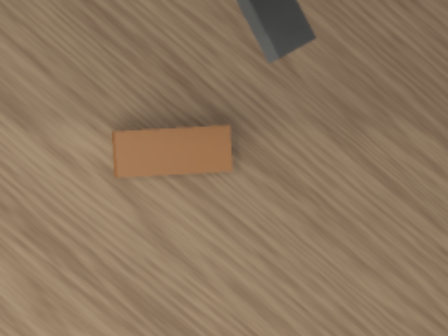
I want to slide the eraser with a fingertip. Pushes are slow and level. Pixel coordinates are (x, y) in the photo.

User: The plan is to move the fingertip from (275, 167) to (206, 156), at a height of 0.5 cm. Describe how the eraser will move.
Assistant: It slides along with almost no turn.
